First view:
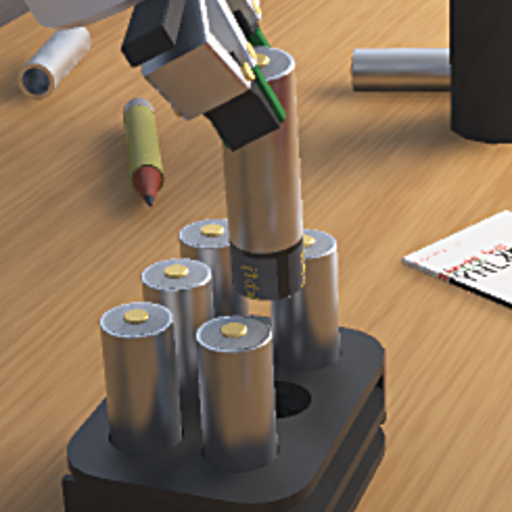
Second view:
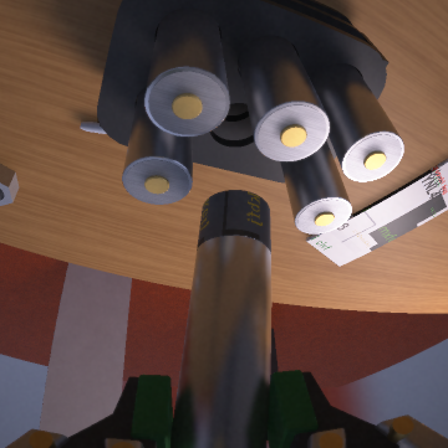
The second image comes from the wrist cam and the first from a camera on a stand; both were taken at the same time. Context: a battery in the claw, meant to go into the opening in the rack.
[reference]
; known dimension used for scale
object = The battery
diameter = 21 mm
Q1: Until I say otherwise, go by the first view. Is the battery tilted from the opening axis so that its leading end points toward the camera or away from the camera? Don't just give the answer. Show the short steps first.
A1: Leading end at (268, 281)
30 mm back along its center line: (263, 192)
If it were straight, that would be at (264, 186)
The difference has a component of 5.1 px toward the camera
At about 1.45 px/mm, that's 5.1 / 1.45 = 3.5 mm
Its tail end leans asin(3.5 / 30) = 7° that way, so its leading end points away from the camera
Answer: Away
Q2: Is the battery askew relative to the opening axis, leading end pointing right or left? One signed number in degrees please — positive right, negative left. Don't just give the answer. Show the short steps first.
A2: Leading end at (268, 281)
30 mm back along its center line: (263, 192)
If it were straight, that would be at (264, 186)
The difference has a component of 1.7 px left
At about 3.59 px/mm, that's 1.7 / 3.59 = 0.5 mm
Its tail end leans asin(0.5 / 30) = 1° that way, so its leading end points right
Answer: 1
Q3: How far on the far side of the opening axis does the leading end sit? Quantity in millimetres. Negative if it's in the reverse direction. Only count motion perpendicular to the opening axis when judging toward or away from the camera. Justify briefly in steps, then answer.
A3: The first view: leading end at (268, 281), opening at (274, 399)
The second view: leading end at (236, 211), opening at (237, 126)
Let g be the gap along the axis, d the offset away from the first view's camera, and s the offset to the right in the first view
s ≈ -0.1 mm
In the first view it looks 34.0 mm out along the axis: 0.86 g + 0.52 d = 34.0
In the second view it looks -4.1 mm across the axis (right is positive): 0.99 d - 0.15 s = -4.1
Solving: g = 42.0 mm, d = -4.2 mm
Answer: -4.2
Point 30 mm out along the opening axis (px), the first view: (270, 311)
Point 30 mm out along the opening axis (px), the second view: (245, 182)
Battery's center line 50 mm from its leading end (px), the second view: (225, 373)
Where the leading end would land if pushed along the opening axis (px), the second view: (226, 126)
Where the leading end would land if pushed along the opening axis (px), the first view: (274, 406)
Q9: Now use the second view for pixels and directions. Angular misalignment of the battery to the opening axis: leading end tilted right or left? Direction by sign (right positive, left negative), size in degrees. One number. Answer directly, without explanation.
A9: 7
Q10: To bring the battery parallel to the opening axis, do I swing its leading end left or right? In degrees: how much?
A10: Left, 7°
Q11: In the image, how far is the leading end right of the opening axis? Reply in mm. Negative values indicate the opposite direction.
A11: -4.1
